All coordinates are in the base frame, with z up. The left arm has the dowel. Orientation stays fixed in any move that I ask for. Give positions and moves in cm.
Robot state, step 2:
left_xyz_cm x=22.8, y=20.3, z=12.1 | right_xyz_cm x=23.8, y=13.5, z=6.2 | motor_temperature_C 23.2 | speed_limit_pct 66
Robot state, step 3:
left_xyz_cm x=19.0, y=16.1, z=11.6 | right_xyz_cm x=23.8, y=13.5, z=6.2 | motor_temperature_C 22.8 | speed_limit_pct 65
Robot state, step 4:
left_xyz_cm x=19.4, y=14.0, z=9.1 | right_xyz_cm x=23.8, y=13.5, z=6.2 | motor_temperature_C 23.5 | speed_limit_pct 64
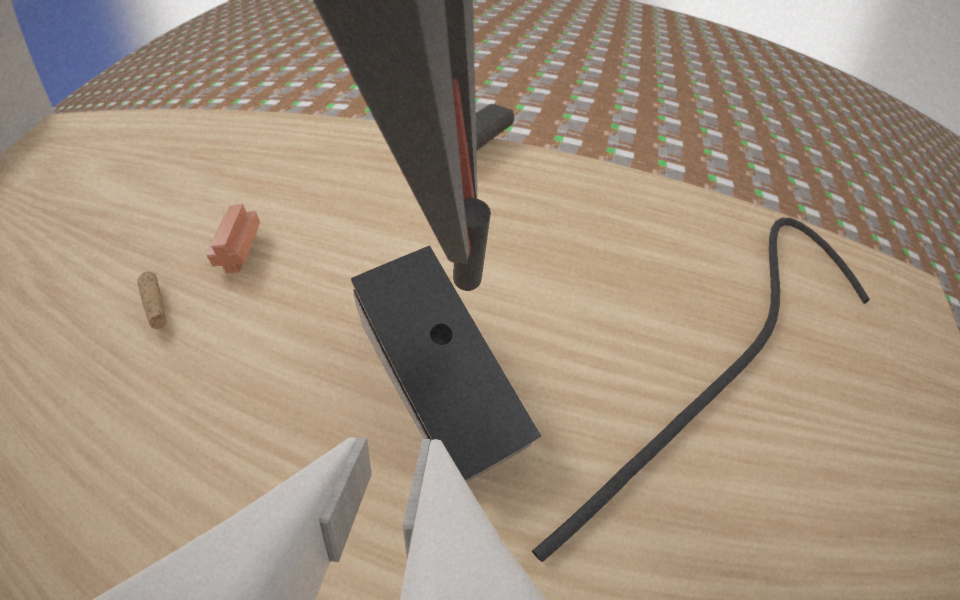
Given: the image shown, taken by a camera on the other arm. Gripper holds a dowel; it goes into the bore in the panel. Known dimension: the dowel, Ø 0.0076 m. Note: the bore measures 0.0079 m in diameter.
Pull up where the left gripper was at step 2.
x=22.8, y=20.3, z=12.1
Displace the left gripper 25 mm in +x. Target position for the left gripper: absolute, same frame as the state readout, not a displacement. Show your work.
Now at x=19.4, y=14.0, z=9.1
Move by x=2.5, y=0.0, z=0.0
x: 19.4 + 2.5 = 21.9
y: 14.0 + 0.0 = 14.0
z: 9.1 + 0.0 = 9.1
Final answer: x=21.9, y=14.0, z=9.1
